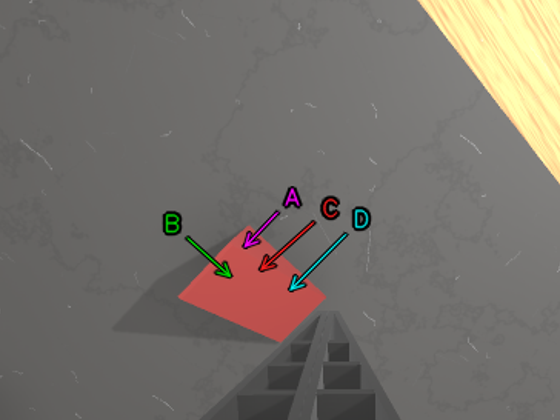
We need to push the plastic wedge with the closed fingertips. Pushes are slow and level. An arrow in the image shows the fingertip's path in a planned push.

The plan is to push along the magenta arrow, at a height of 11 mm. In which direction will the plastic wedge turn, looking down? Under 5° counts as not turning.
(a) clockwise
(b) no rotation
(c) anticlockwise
c
